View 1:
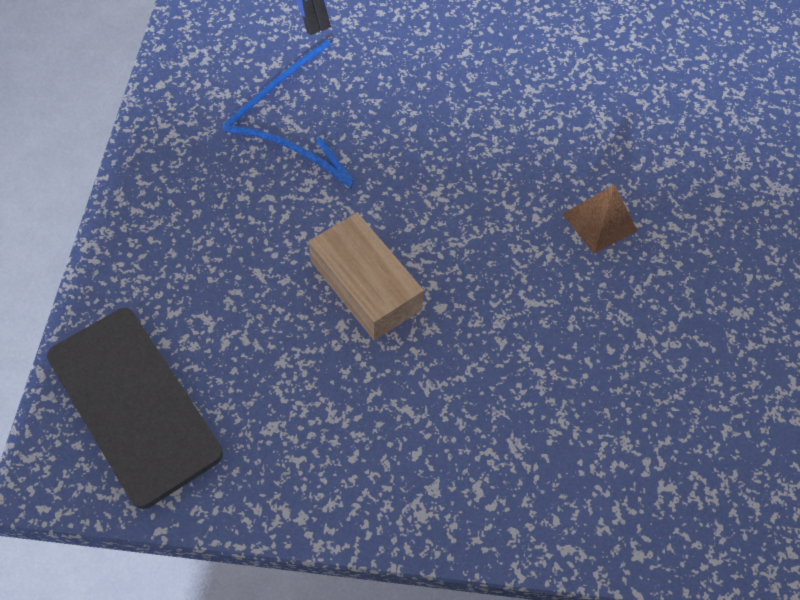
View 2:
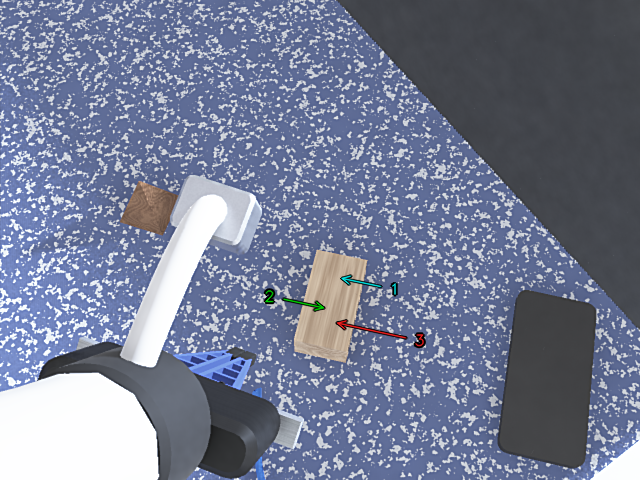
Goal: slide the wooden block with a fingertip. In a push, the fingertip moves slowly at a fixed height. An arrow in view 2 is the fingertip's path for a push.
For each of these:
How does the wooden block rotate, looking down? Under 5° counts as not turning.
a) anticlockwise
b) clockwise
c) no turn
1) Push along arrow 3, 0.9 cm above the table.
b
